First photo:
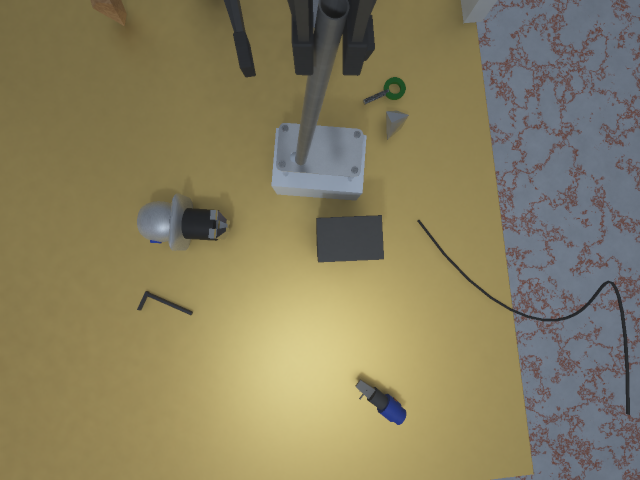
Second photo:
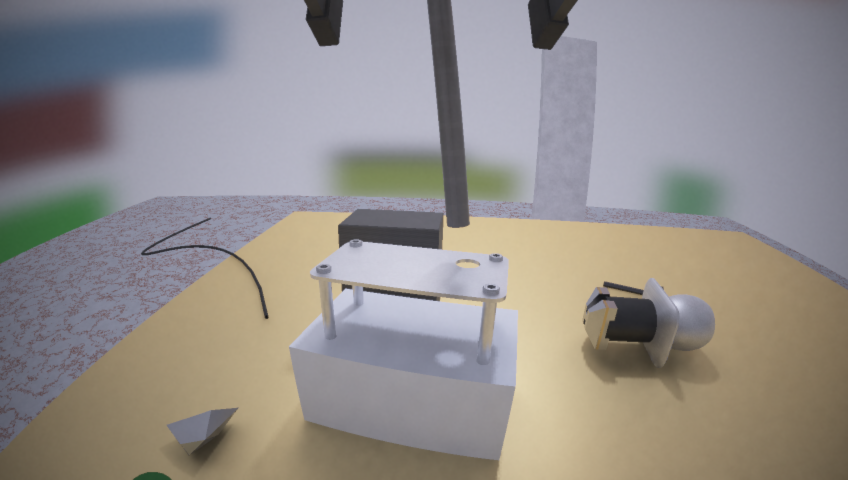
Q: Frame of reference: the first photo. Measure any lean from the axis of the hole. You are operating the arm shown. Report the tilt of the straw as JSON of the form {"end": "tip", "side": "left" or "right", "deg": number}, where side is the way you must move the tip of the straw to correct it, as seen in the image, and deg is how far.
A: {"end": "tip", "side": "right", "deg": 6.5}
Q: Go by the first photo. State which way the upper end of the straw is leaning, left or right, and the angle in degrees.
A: Right, 6.5 degrees
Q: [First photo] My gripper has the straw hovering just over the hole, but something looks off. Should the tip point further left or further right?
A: Further right.
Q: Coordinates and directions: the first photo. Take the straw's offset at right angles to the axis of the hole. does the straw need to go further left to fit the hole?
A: yes
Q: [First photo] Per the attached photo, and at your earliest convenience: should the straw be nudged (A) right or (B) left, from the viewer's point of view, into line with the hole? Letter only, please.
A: B
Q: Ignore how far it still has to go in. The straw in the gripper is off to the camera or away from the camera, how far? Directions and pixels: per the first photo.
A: To the camera, 8 mm.
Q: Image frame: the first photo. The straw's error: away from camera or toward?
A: Toward the camera.
